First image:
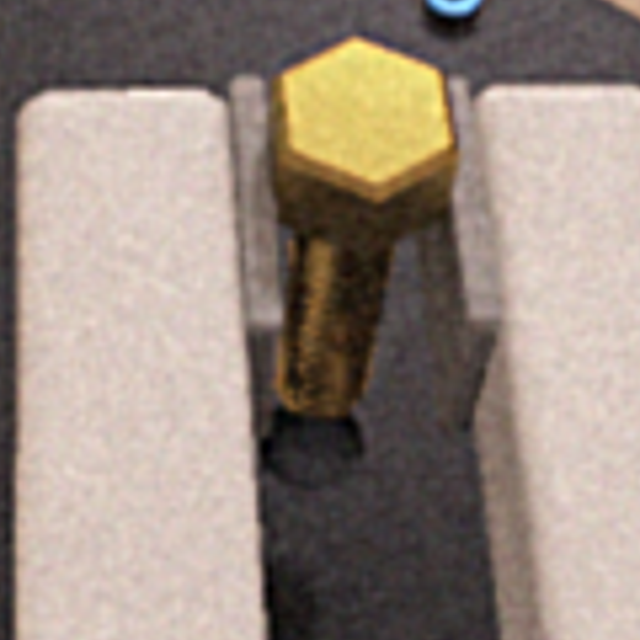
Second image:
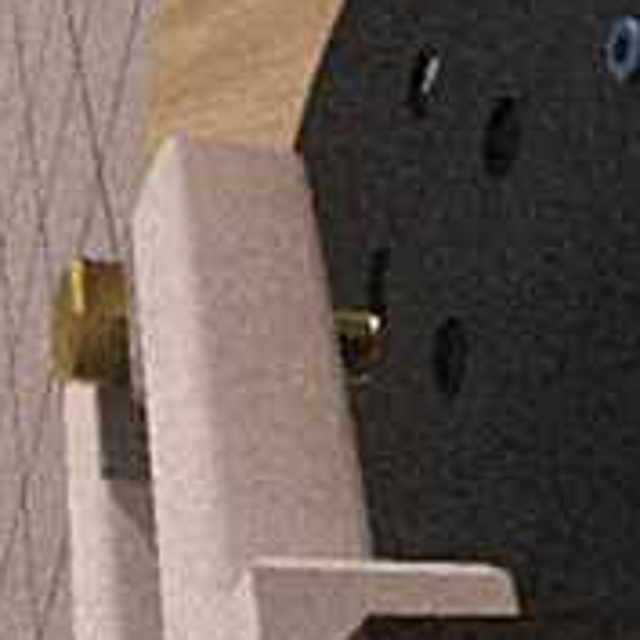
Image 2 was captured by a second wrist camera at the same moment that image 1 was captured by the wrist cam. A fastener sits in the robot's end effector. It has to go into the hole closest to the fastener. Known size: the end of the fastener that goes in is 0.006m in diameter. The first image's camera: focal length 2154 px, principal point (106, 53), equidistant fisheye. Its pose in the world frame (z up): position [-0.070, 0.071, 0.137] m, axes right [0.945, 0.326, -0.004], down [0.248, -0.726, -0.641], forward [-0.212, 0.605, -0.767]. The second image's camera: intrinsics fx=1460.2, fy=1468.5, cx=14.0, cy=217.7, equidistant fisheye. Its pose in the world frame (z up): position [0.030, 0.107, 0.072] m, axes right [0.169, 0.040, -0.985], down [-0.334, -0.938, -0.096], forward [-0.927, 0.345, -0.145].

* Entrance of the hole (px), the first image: (311, 443)
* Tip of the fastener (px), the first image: (320, 379)
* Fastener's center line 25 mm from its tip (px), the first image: (363, 128)
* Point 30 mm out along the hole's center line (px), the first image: (352, 162)
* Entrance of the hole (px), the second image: (449, 356)
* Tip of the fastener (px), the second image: (367, 348)
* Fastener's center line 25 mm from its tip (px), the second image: (79, 322)
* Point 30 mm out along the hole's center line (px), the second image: (111, 330)
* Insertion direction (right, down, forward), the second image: [0.98, 0.10, 0.14]
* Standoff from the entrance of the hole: 7.7 mm
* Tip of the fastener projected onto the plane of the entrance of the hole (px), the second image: (449, 354)
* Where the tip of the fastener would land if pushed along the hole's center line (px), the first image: (310, 440)
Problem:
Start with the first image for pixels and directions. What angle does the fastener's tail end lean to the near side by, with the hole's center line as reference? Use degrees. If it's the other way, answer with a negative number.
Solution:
0
